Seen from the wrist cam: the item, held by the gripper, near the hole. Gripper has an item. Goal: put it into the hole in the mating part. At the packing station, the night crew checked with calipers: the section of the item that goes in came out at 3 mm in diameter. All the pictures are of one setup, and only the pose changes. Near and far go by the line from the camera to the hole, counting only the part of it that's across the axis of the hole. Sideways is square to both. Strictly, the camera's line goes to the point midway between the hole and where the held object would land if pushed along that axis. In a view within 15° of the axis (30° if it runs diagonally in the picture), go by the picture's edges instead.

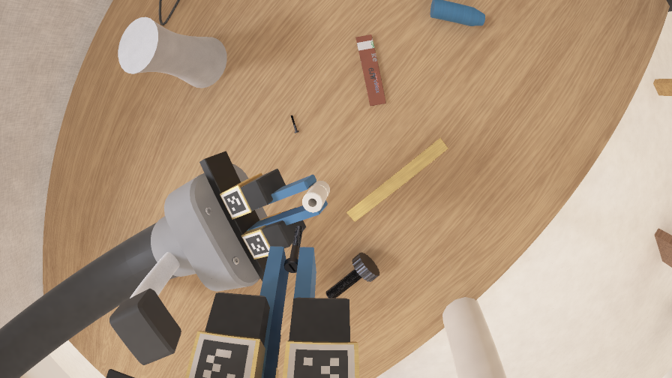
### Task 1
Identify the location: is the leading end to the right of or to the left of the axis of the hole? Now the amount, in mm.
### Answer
0.4 mm right

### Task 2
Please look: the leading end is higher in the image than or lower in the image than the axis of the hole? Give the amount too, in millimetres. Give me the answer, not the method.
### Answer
1.5 mm lower
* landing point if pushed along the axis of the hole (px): (313, 205)

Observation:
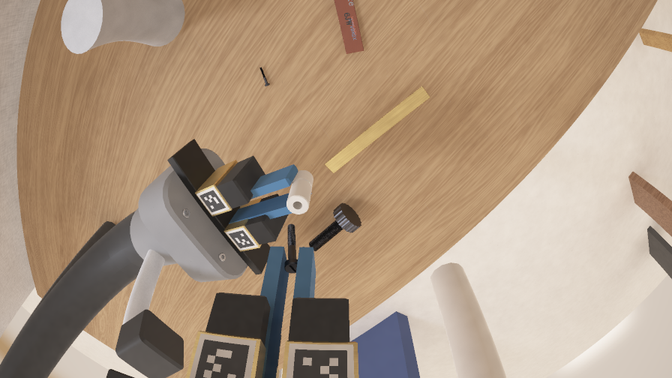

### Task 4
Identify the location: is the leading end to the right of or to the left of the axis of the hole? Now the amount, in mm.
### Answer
0.7 mm left

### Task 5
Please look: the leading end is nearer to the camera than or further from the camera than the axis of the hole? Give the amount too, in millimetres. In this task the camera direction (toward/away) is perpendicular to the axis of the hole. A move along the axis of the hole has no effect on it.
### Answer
2.4 mm nearer
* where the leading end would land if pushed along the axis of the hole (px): (297, 200)

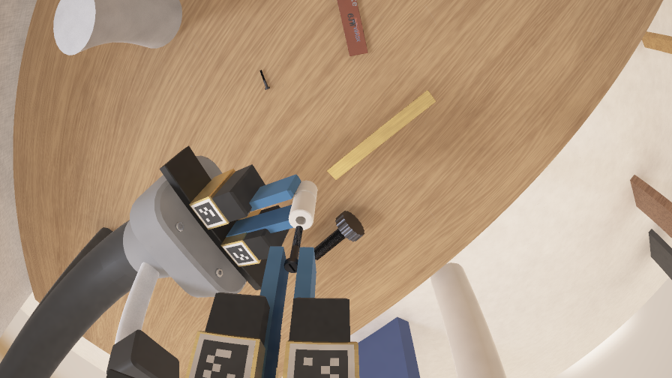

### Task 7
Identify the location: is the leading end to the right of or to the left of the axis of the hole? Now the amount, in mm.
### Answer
0.0 mm

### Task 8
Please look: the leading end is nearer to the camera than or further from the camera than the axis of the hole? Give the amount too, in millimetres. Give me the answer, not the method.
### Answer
0.0 mm
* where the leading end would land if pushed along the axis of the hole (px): (300, 220)

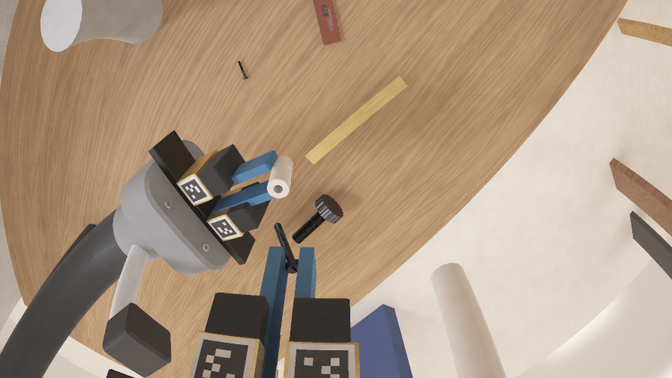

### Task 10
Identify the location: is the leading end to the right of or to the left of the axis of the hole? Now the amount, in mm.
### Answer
2.4 mm right

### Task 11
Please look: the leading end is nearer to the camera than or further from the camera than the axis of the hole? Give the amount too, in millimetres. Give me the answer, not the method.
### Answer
1.5 mm further
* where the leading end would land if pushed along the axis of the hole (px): (282, 193)

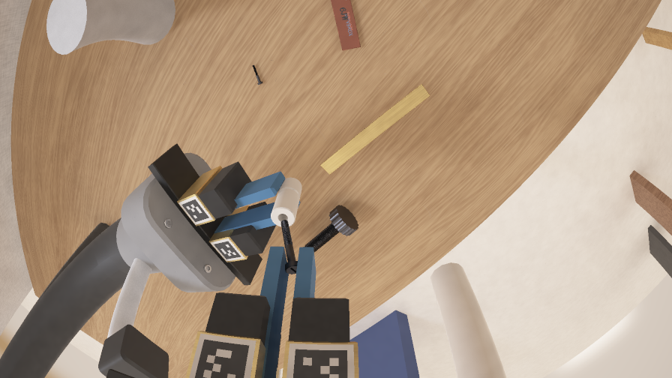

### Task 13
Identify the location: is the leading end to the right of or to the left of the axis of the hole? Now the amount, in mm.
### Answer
1.0 mm right

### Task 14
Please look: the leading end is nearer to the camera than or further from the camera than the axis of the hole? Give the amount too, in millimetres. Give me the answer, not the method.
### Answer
3.7 mm nearer
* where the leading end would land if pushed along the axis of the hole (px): (287, 211)

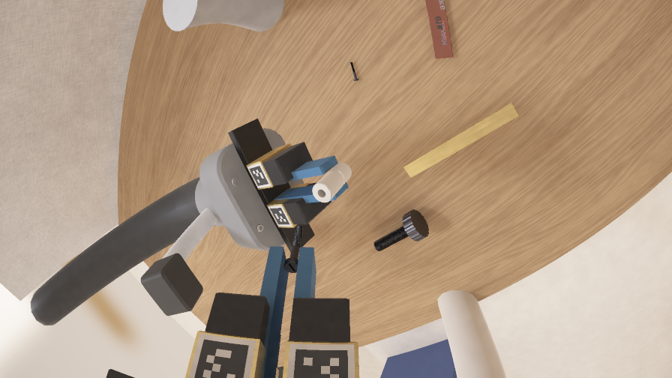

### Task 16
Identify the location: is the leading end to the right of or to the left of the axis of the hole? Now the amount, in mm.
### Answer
3.1 mm right

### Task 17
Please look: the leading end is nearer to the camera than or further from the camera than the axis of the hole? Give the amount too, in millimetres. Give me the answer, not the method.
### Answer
2.6 mm nearer
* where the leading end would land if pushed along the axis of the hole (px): (329, 194)

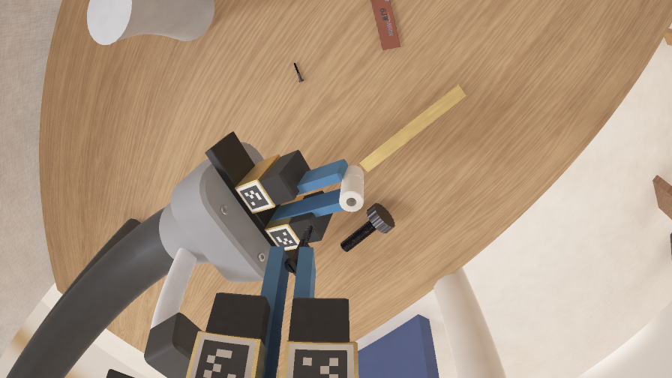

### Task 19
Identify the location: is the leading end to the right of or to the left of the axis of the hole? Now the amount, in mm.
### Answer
14.5 mm left

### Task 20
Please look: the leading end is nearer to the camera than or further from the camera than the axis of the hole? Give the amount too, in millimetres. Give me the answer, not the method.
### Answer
5.8 mm further
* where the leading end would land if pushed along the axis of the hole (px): (315, 207)
